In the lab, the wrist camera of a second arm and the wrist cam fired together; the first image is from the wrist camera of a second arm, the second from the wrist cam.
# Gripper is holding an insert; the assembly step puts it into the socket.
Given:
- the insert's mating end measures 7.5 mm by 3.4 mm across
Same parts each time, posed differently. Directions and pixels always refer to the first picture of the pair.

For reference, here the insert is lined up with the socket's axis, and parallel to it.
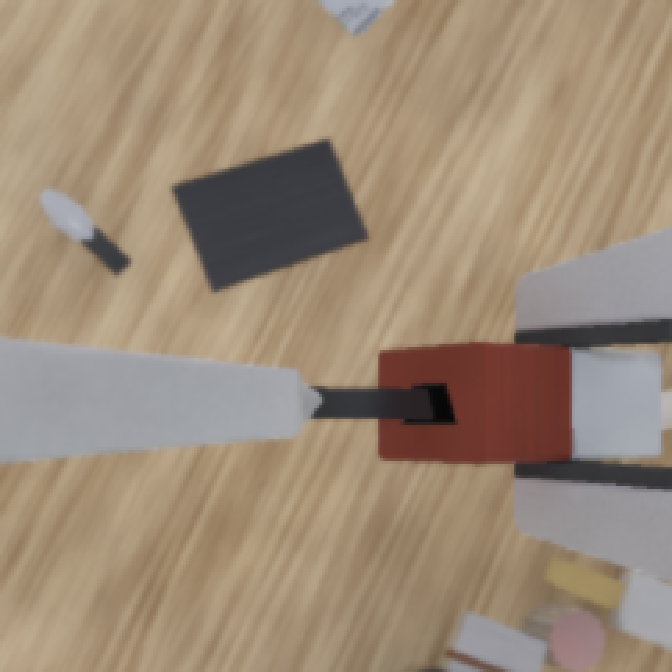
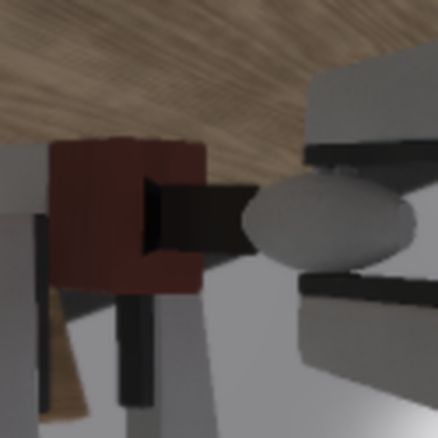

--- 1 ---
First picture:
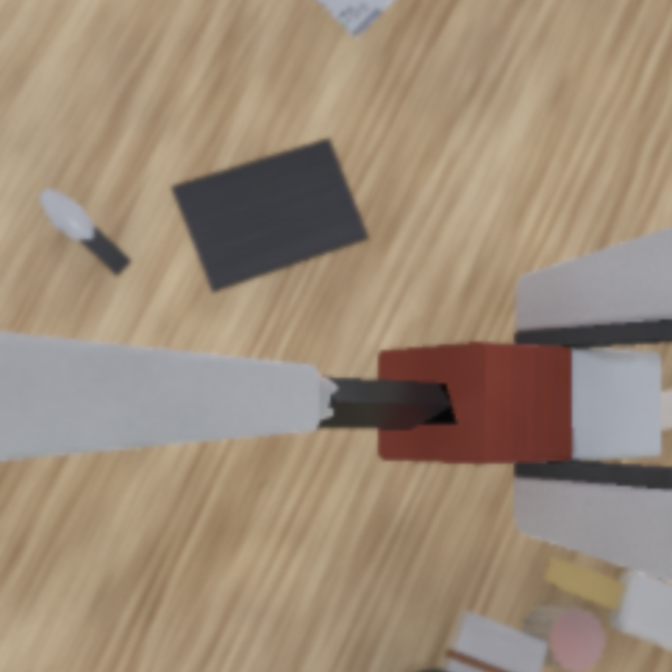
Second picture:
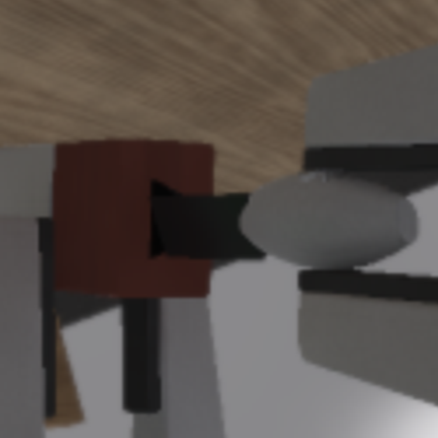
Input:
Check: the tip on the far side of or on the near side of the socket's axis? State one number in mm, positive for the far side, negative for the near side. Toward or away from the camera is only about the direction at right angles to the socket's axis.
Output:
0
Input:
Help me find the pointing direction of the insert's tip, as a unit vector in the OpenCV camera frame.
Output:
[0.81, 0.02, 0.59]

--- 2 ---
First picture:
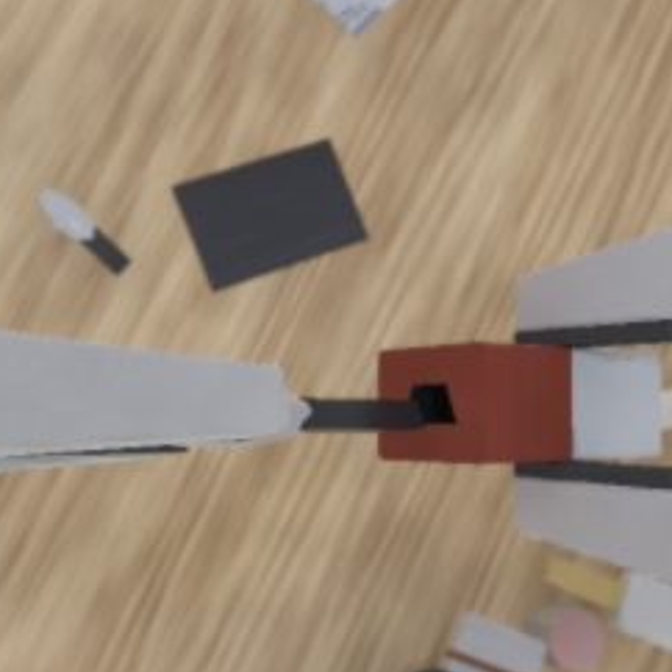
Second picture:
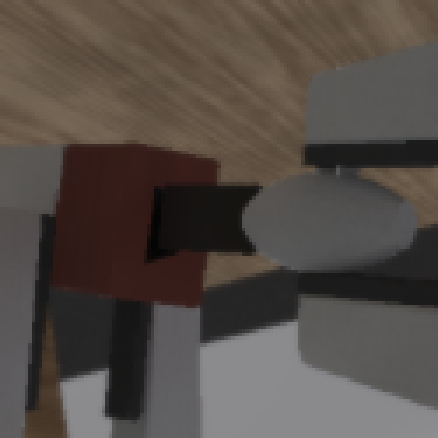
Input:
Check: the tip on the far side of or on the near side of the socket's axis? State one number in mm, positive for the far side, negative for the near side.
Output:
1
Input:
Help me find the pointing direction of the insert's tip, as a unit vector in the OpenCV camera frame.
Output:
[0.81, 0.01, 0.59]
